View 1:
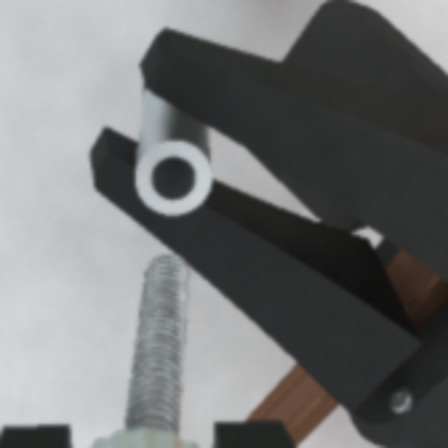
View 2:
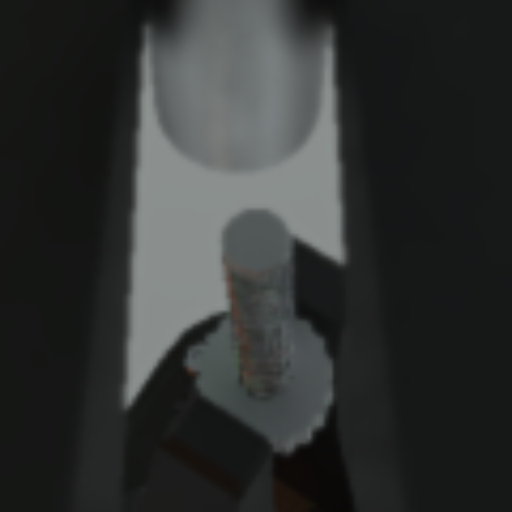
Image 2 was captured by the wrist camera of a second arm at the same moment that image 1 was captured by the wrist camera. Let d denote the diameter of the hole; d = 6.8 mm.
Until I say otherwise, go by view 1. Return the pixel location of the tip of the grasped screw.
(167, 272)
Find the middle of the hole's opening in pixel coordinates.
(173, 178)
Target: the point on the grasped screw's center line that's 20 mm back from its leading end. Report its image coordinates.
(157, 367)
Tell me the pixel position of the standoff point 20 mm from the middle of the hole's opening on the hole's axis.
(172, 246)
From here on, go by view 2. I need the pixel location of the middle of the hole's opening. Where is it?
(237, 96)
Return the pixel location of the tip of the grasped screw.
(256, 240)
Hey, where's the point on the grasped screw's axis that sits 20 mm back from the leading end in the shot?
(261, 317)
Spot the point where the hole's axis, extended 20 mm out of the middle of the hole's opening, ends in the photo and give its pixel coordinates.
(237, 217)
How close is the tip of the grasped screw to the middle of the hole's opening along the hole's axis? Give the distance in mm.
24.3 mm
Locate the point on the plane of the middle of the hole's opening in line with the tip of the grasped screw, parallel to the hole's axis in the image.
(259, 98)
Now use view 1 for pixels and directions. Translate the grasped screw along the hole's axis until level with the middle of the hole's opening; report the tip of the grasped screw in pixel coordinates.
(169, 187)
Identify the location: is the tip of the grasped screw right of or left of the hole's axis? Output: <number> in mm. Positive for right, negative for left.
-0.6
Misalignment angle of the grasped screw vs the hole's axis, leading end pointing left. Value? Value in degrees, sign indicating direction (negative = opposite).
-2.5
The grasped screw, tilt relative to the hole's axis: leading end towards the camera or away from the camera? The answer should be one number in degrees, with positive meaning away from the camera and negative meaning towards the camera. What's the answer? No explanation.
-0.8
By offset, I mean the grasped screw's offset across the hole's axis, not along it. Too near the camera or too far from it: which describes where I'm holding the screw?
Too far from it.
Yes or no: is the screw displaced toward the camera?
No
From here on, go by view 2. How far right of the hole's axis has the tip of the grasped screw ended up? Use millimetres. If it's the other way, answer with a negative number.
+1.5
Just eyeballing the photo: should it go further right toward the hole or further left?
It should go further left.
